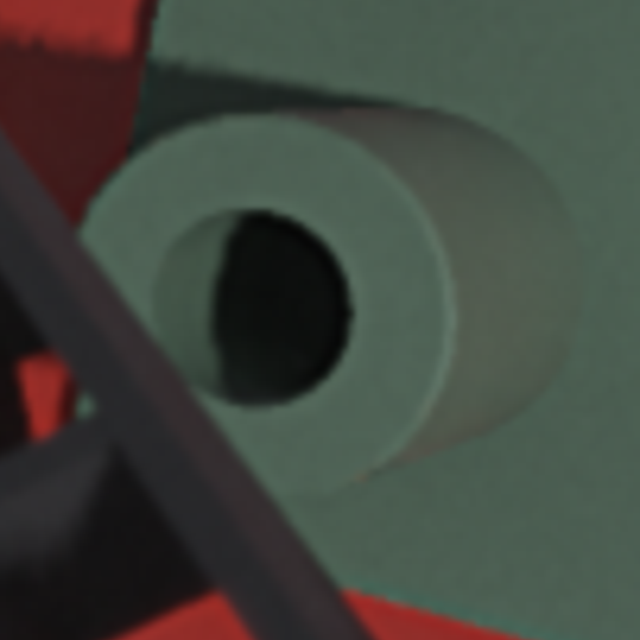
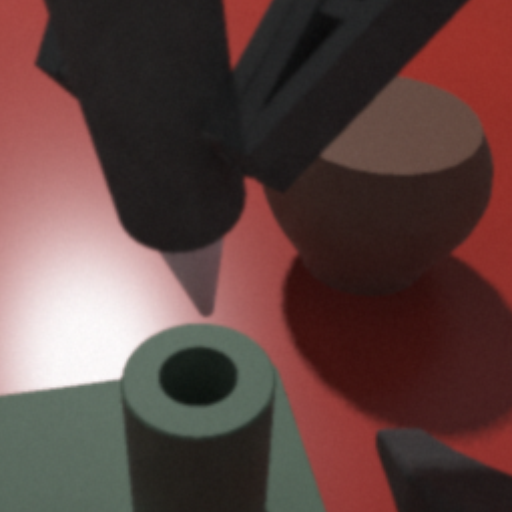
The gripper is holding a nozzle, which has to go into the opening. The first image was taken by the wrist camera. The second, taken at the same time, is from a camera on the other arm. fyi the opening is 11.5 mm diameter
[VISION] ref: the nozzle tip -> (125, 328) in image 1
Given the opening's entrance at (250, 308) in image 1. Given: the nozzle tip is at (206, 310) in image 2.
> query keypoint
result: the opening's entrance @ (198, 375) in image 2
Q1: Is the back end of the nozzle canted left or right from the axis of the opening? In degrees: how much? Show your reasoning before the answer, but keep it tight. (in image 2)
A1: Tip at (206, 310)
30 mm back along its center line: (172, 162)
If it were straight, that would be at (206, 106)
The difference has a component of 33.1 px left
At about 9.68 px/mm, that's 33.1 / 9.68 = 3.4 mm
Its back end leans asin(3.4 / 30) = 7° that way, so its tip points right
=> 7 degrees left

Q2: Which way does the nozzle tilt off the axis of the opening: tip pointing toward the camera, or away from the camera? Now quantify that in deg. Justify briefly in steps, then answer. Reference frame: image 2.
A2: If it were straight, the nozzle would be seen about 46° from end-on
It's seen about 30° from end-on
Its back end leans 46 - 30 = 16° toward the camera, so its tip points away from the camera
=> 16 degrees away

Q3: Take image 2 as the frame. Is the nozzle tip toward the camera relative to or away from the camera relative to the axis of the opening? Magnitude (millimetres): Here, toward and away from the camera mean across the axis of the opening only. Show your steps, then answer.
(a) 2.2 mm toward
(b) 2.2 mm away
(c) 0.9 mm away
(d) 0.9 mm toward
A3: Image 2: tip at (206, 310), opening at (198, 375)
Image 1: tip at (125, 328), opening at (250, 308)
Let g be the gap along the axis, d the offset away from image 2's camera, and s the offset to the right in image 2
s ≈ 1.1 mm
In image 2 it looks 8.3 mm out along the axis: 0.67 g + 0.74 d - 0.01 s = 8.3
In image 1 it looks 6.6 mm out along the axis: 0.29 g - 0.78 d + 0.55 s = 6.6
Solving: g = 14.8 mm, d = -2.2 mm
=> a
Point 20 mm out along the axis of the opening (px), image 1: (137, 331)
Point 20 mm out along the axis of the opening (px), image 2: (197, 269)
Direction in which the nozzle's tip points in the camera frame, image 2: [0.08, 0.56, 0.82]
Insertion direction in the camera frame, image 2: [-0.02, 0.78, 0.63]
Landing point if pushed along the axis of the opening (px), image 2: (206, 386)
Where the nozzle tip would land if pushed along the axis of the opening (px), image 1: (209, 311)
